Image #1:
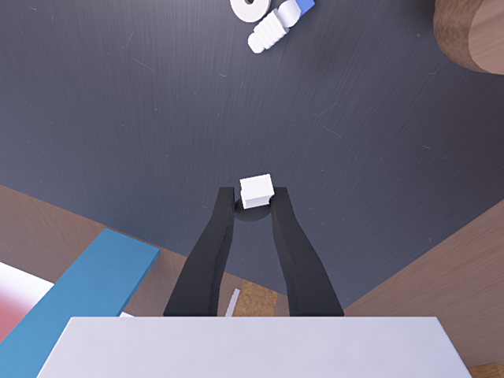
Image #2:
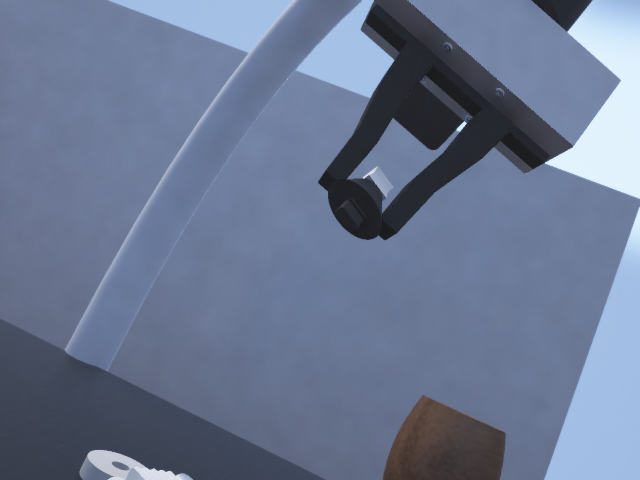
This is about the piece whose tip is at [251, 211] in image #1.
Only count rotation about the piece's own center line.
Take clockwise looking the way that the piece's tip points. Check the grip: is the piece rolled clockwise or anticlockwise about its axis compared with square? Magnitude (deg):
Anticlockwise, 12°

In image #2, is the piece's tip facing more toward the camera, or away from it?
Toward
